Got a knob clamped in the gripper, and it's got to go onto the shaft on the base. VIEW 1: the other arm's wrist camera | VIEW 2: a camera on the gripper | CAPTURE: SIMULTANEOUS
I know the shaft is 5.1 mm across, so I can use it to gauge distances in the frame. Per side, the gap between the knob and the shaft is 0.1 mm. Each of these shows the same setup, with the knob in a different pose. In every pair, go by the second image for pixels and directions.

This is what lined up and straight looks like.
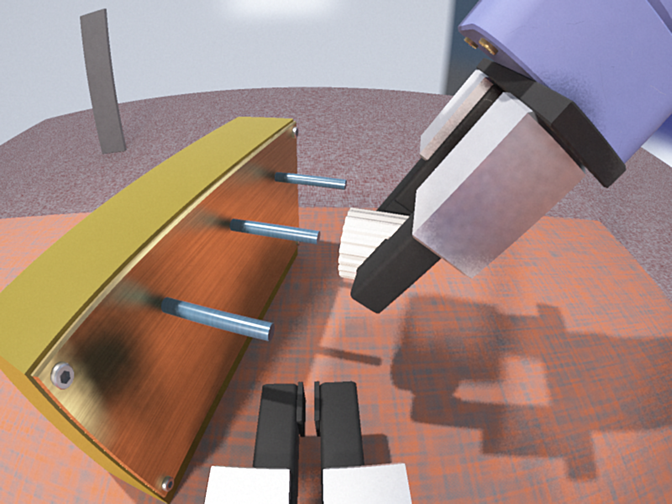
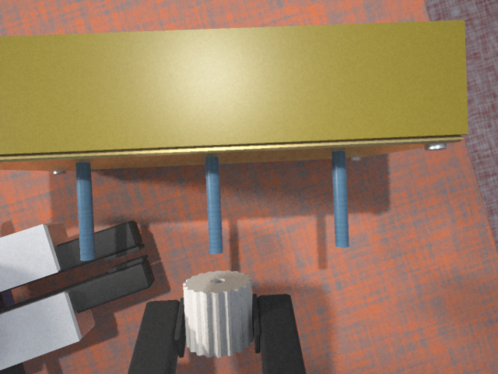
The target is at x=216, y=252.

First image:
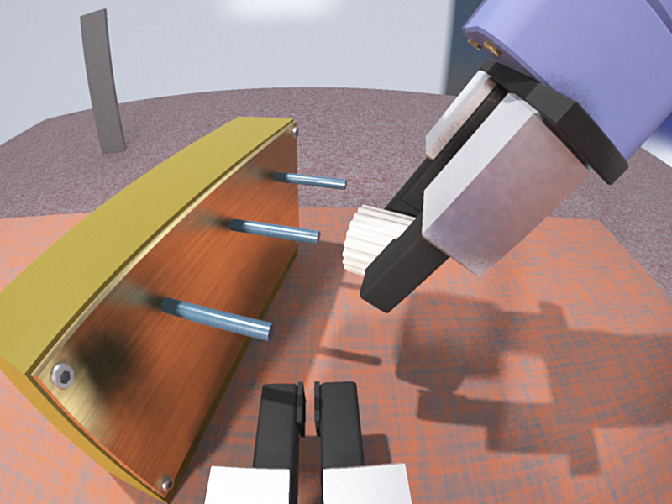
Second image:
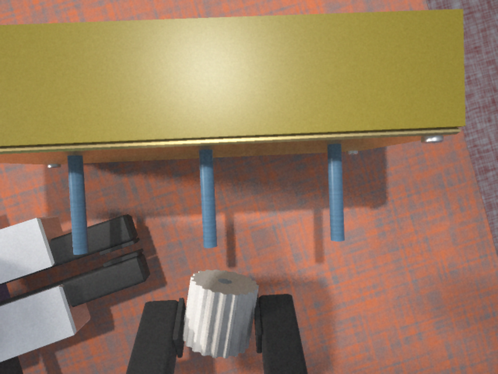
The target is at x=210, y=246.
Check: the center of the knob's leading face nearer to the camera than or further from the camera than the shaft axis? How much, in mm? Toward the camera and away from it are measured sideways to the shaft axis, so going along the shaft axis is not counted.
further, 0.3 mm

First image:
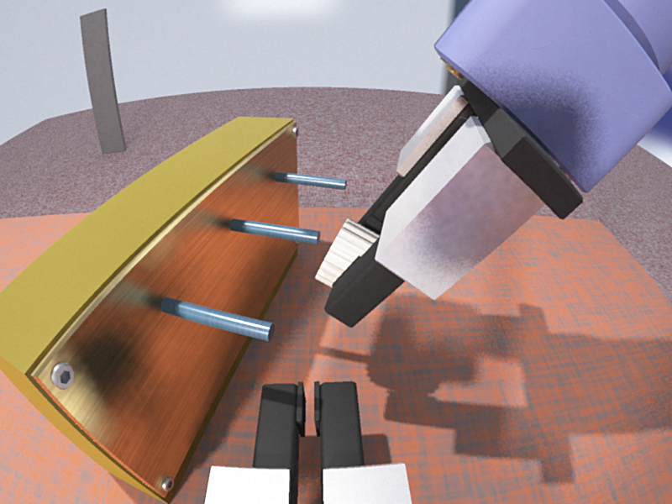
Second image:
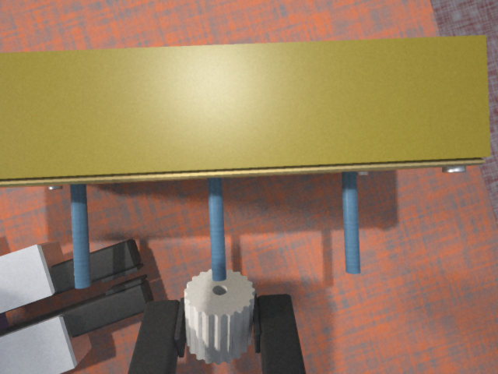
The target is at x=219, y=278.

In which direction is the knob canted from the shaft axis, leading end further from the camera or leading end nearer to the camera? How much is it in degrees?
nearer, 21°

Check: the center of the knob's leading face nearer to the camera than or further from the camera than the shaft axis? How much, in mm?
further, 3.6 mm

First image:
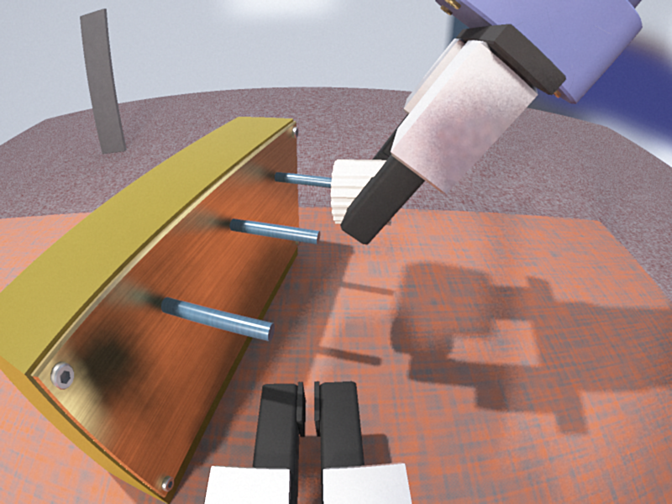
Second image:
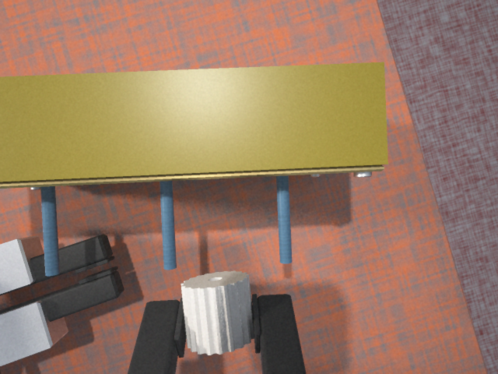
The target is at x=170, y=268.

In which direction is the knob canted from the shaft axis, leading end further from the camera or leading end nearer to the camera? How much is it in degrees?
further, 6°

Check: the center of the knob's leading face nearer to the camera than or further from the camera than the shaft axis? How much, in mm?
nearer, 13.1 mm
